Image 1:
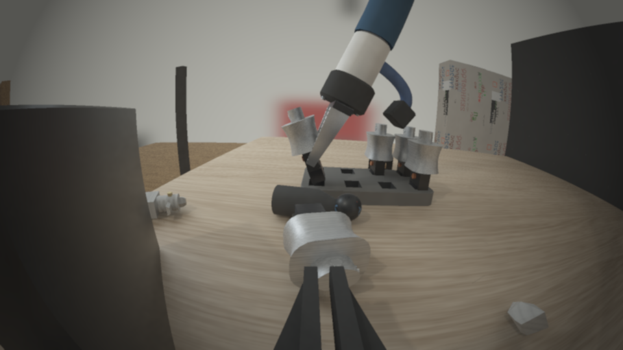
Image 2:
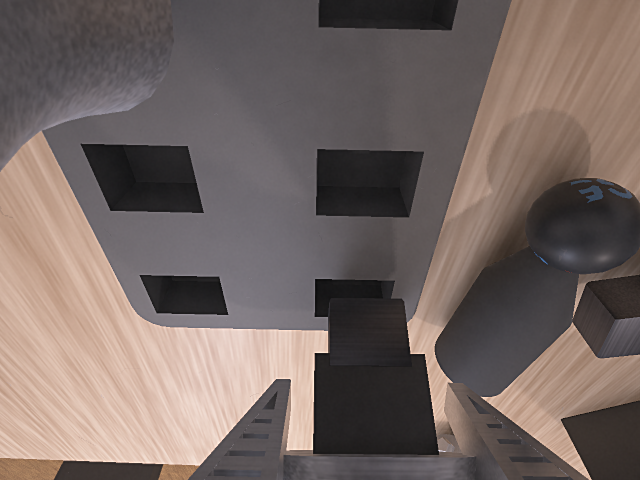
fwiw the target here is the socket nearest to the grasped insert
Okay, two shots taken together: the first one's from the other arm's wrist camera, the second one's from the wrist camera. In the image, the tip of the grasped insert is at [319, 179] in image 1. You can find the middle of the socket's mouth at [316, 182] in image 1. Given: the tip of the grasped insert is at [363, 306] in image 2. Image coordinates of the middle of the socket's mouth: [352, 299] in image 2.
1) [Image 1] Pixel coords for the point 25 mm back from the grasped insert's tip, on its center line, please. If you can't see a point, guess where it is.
[311, 157]
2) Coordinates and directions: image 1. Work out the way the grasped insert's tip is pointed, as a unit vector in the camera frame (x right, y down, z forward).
[0.33, 0.91, 0.27]
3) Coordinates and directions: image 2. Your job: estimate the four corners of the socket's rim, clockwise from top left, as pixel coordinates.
[315, 278], [395, 280], [386, 318], [314, 316]
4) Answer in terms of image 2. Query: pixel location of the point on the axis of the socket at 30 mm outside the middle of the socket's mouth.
[360, 398]
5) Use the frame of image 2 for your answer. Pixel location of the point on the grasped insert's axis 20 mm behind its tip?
[367, 381]
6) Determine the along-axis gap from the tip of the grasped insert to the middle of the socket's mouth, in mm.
4.4
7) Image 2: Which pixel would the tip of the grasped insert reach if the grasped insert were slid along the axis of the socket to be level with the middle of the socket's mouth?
[362, 294]
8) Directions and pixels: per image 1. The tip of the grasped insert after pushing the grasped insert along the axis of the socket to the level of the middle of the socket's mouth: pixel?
[318, 183]
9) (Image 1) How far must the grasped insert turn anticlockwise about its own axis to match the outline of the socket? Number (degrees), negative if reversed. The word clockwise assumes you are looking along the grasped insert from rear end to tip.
0
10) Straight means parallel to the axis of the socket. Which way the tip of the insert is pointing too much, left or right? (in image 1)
It points too much to the right.
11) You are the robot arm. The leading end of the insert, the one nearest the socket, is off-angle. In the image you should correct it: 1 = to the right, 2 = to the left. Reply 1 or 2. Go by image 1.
2
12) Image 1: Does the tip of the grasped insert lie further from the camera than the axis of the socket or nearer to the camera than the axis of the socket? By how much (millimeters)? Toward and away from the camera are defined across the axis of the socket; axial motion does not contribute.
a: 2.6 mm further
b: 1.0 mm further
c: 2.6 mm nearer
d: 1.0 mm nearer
c
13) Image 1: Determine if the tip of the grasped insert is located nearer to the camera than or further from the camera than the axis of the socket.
nearer
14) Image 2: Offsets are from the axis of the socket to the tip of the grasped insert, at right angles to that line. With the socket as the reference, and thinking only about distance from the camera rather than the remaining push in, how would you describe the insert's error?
Closer to the camera than the target
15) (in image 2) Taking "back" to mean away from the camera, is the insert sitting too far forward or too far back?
too far forward
